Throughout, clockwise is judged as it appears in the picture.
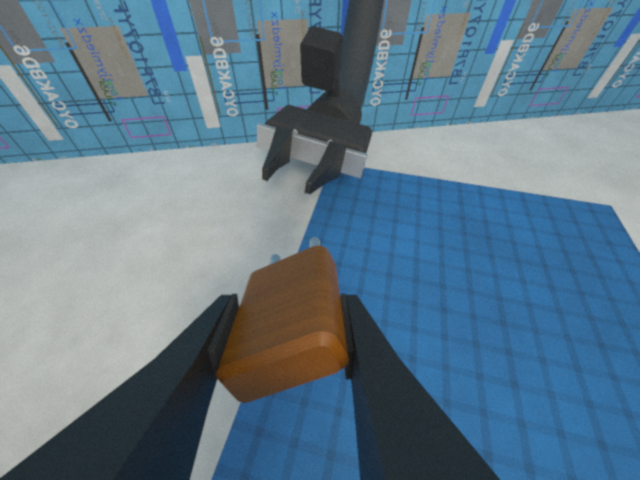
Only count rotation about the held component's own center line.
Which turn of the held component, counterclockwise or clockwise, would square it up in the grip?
Clockwise
